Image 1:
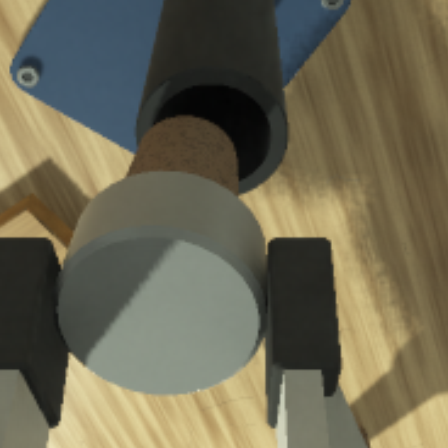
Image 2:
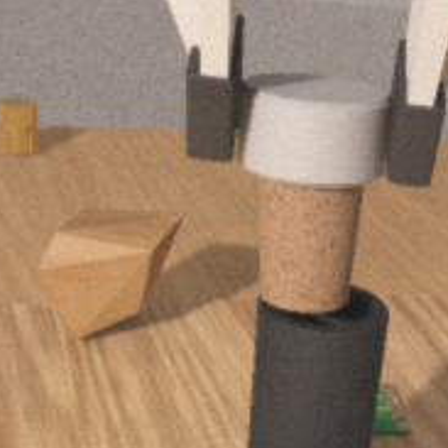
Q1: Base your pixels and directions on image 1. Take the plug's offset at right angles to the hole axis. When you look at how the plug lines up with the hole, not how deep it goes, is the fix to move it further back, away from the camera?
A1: No
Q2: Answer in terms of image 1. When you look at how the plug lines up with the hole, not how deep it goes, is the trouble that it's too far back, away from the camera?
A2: Yes
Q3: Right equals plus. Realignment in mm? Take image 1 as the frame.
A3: 4 mm
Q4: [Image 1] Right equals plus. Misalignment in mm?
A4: -4 mm
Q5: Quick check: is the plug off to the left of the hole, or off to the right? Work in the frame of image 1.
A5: It's off to the left.
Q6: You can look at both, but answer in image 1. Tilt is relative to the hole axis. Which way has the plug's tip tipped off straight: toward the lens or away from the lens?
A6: Away from the lens, by 2°.
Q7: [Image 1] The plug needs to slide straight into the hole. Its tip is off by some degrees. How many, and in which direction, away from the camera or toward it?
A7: 2 degrees, away from the camera.
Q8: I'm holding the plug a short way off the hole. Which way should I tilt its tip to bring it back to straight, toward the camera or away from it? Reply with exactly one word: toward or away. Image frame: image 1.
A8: toward
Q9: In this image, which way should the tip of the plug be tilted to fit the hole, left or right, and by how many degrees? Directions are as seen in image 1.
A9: Left, 2 degrees
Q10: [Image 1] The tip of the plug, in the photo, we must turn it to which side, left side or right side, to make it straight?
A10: left
